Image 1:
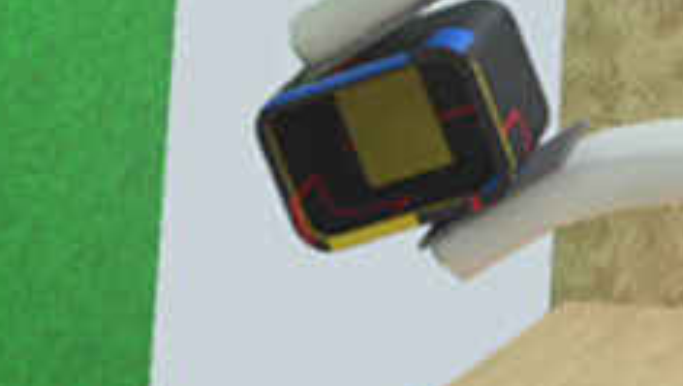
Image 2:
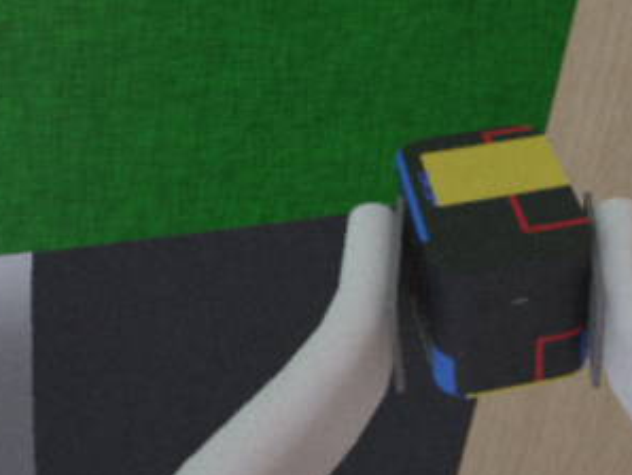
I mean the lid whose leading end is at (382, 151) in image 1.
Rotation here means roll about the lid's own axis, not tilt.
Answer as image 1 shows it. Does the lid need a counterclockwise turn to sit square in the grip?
yes
